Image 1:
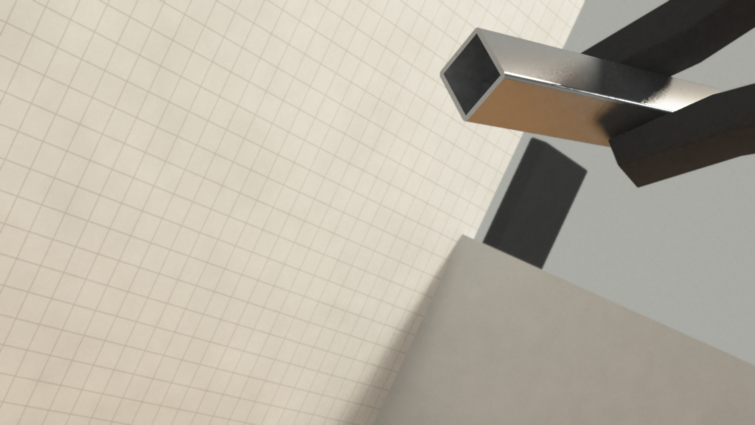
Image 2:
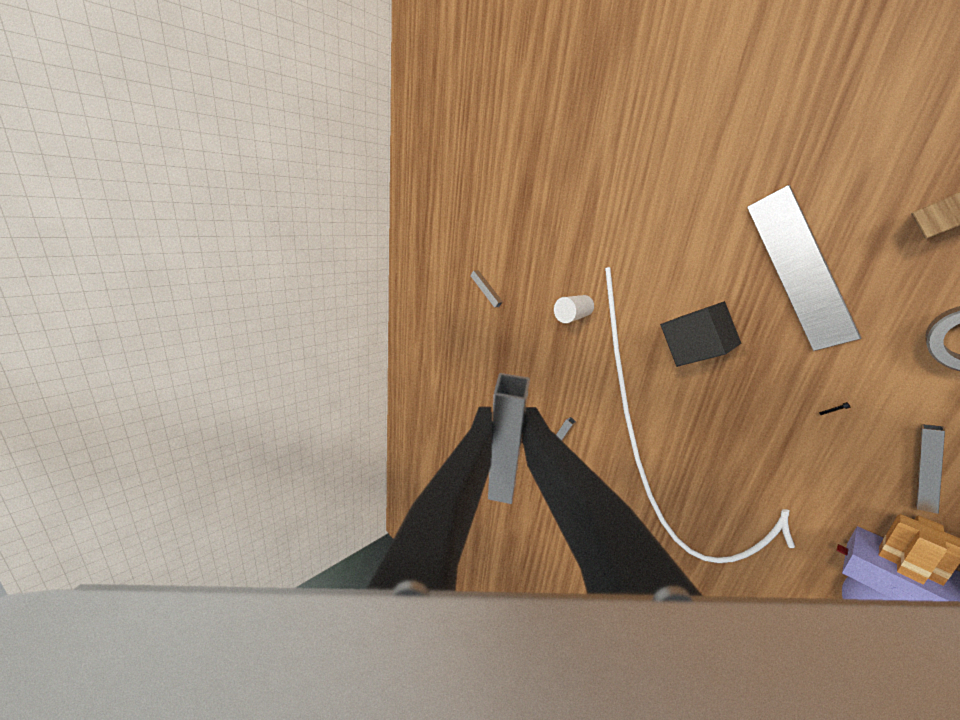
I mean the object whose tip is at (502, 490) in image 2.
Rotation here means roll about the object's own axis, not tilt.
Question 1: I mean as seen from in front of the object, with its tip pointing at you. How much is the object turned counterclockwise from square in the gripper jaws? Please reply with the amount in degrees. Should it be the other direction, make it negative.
11.1
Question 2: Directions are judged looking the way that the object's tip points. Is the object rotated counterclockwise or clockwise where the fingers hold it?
clockwise
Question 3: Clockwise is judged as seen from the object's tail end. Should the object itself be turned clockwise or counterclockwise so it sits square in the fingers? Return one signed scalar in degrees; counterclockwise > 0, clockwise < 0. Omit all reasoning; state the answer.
11.1
